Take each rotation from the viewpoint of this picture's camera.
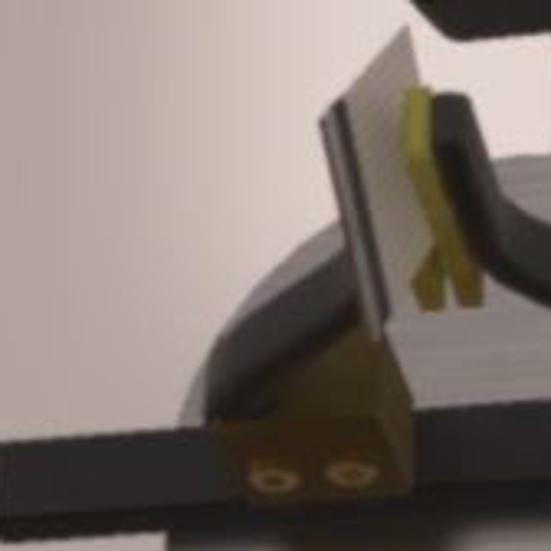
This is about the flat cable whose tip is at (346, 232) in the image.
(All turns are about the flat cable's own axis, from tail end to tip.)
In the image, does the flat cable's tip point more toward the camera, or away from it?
toward
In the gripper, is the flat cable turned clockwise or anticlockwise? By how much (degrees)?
5° anticlockwise
